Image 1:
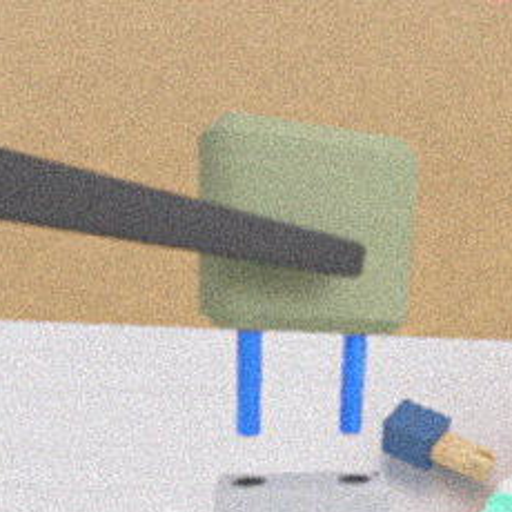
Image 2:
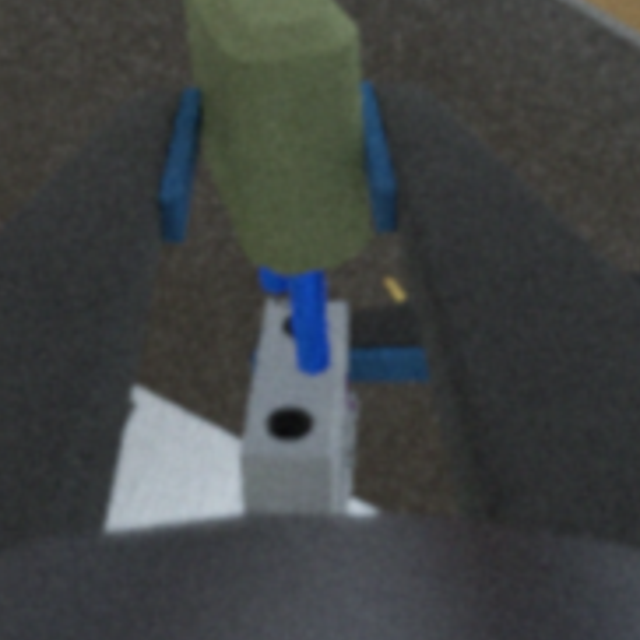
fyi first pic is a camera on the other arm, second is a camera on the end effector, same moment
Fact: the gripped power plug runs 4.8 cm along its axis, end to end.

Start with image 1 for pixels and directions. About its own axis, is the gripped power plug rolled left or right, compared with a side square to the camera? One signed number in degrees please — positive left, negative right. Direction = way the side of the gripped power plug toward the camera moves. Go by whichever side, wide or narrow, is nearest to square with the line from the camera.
-20.6
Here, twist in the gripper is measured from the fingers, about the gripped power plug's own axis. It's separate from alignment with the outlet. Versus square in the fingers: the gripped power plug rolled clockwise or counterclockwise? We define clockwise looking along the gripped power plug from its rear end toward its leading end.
Counterclockwise
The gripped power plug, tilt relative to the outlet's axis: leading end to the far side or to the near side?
Near side
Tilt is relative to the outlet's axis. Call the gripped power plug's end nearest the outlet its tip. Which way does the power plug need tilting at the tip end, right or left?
Right
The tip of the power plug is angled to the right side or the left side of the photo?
It is angled to the left side.
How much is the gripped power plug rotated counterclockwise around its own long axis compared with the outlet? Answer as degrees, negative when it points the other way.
20.4
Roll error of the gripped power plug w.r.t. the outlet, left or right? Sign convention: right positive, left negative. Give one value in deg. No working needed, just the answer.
20.4
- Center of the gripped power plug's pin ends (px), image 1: (300, 434)
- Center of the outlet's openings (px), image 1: (301, 480)
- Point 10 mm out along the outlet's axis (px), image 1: (300, 425)
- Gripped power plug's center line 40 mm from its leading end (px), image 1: (309, 187)
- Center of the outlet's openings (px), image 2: (296, 371)
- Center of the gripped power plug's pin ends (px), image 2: (295, 324)
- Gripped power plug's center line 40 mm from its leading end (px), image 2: (266, 43)
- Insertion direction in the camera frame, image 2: [-0.01, 0.86, 0.51]
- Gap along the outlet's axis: 8.4 mm
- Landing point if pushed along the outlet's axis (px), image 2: (296, 371)
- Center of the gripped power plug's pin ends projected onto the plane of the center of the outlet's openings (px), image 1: (301, 480)
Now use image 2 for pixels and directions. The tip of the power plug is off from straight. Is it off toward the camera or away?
toward
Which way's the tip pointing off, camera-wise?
Toward the camera.
